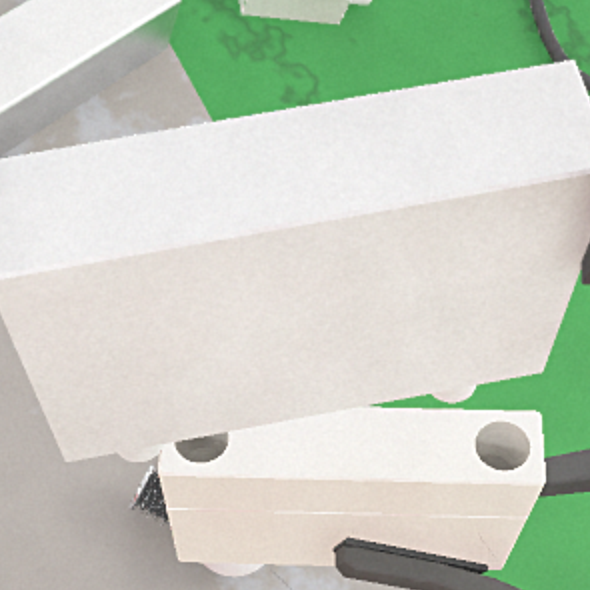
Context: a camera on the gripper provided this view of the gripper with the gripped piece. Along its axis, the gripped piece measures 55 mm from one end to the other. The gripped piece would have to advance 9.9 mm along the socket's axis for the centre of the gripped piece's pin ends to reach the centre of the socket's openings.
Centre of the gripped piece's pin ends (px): [296, 411]
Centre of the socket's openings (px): [351, 441]
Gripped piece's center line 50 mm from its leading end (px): [292, 193]
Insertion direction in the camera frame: [0.00, 0.40, 0.91]
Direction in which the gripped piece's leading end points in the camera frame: [0.02, 0.40, 0.91]
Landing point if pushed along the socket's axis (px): [295, 441]
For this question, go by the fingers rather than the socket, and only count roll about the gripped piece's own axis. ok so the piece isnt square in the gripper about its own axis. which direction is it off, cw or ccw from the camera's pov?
ccw
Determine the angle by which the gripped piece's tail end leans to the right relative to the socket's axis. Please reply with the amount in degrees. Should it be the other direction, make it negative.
-1
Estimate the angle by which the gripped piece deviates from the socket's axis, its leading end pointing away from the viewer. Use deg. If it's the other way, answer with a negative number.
0
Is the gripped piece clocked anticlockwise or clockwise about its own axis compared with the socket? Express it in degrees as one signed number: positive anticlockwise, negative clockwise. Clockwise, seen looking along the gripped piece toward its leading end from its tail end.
+13
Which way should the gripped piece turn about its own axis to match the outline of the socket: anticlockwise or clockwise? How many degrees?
Clockwise, 13 degrees
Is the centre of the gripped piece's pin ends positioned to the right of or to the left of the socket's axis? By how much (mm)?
Left, 8.7 mm
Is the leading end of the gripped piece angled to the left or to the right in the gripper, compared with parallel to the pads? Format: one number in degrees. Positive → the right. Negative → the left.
+2
